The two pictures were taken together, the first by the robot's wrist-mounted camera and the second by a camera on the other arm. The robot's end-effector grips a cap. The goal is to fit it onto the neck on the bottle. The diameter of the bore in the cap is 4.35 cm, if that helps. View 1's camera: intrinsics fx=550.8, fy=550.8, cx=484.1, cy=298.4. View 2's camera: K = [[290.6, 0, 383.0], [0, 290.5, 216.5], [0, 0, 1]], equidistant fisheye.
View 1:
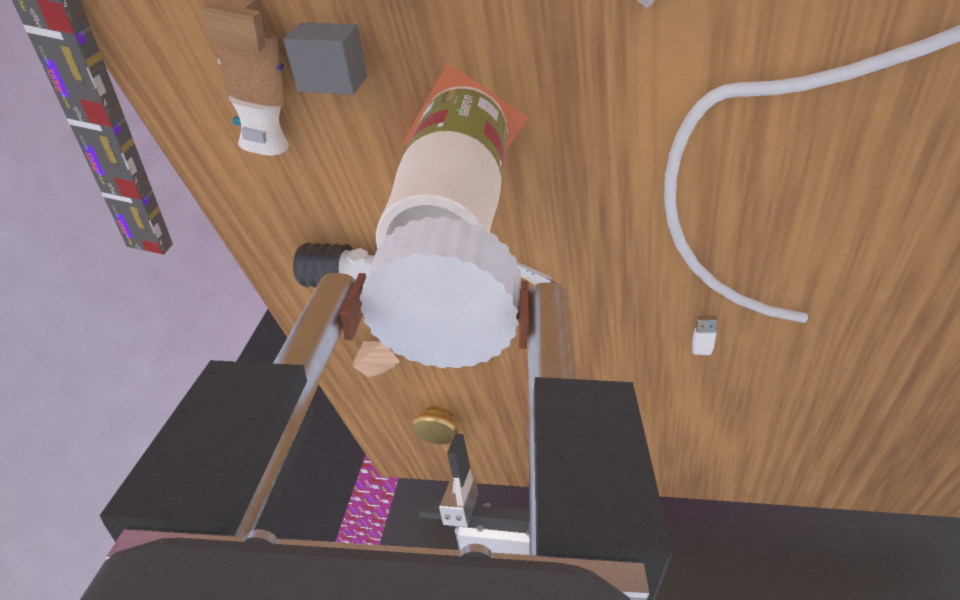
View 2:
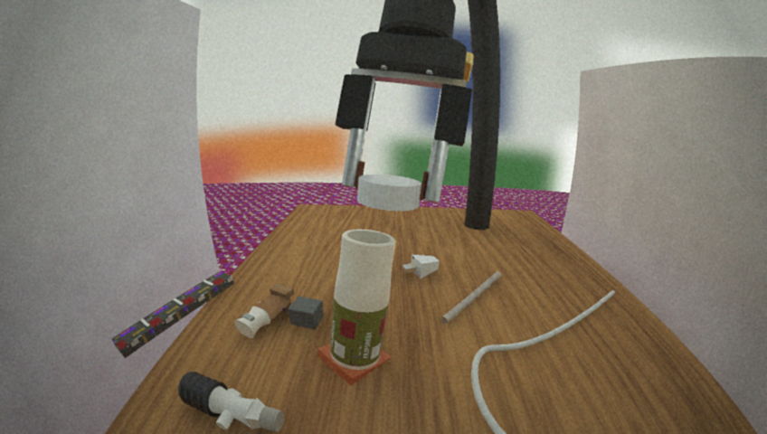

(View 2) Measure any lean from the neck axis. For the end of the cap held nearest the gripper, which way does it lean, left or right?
left

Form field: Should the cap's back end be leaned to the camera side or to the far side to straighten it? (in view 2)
The back end should be leaned 4.8° to the far side.

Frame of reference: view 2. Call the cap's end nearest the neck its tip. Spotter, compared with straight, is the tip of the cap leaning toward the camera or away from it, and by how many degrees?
Away from the camera, 4.8°

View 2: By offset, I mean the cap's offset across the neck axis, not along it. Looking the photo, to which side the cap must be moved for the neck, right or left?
Left

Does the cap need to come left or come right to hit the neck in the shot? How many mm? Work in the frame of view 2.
Left, 11.0 mm

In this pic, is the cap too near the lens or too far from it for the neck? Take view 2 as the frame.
Too far

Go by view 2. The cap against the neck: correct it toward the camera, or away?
toward the camera
